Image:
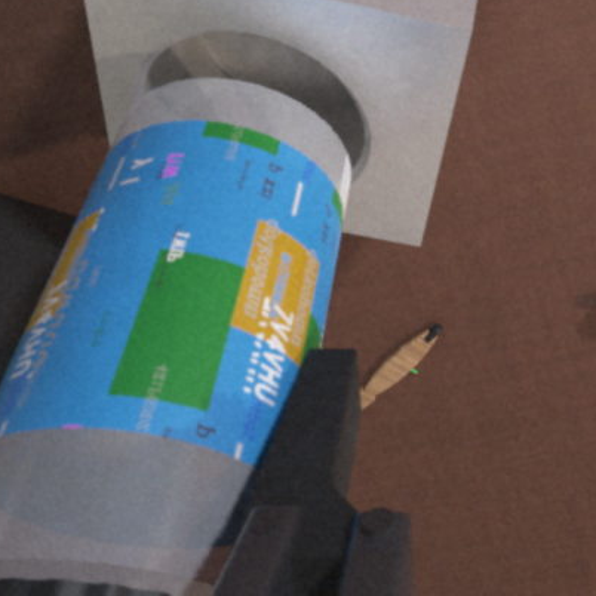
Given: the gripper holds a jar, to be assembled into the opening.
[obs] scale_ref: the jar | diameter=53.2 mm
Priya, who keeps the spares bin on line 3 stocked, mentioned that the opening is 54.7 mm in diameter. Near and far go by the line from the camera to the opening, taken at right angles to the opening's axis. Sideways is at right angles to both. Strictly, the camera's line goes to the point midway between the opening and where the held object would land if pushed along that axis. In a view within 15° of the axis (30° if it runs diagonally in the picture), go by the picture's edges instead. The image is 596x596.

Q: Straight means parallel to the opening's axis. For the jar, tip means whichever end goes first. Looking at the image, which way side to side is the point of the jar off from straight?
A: Left
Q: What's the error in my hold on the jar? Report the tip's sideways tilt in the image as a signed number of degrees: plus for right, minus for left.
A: -4.0°
